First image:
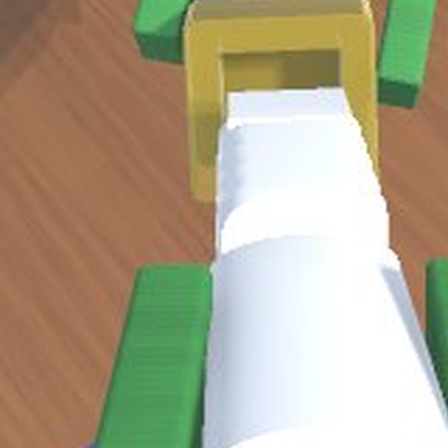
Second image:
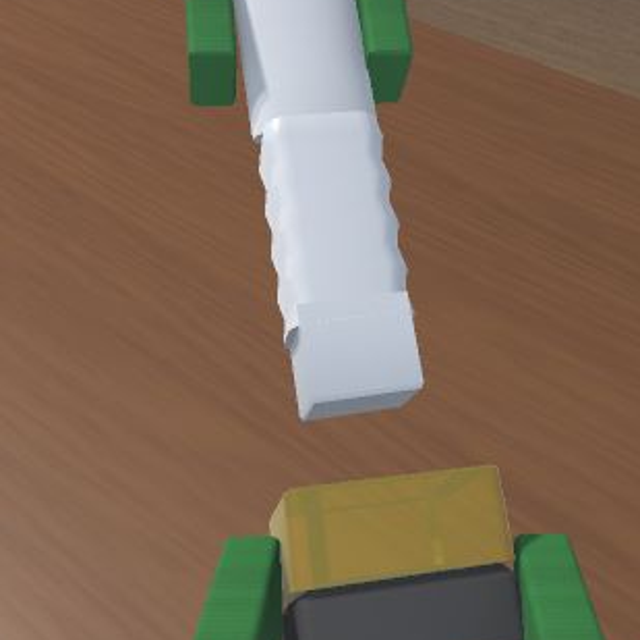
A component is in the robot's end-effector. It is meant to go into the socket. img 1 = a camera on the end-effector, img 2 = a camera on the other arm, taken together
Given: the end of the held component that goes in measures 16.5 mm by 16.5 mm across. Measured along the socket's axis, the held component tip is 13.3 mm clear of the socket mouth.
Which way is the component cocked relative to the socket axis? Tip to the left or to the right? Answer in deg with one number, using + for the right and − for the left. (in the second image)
1
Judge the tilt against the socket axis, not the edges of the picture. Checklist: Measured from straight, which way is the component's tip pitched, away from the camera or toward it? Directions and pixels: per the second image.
The tip is pitched 5° away from the camera.
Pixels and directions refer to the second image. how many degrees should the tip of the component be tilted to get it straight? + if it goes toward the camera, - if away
+5°
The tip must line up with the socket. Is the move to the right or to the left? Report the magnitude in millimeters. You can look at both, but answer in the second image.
1 mm right
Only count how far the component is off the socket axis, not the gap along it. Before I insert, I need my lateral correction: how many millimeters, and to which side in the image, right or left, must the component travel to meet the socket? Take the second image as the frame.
1 mm, right
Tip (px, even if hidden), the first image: [286, 144]
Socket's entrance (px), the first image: [282, 109]
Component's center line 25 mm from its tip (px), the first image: [295, 205]
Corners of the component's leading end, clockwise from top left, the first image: [230, 93], [339, 89], [341, 195], [233, 200]
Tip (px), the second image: [360, 405]
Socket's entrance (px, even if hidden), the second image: [376, 493]
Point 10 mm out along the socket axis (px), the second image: [367, 425]
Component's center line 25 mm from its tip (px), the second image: [335, 248]
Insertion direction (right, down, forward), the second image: [0.15, 0.92, -0.37]
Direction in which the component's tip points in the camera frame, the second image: [0.17, 0.94, -0.29]
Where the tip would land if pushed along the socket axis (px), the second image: [372, 494]
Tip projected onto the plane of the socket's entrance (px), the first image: [285, 112]
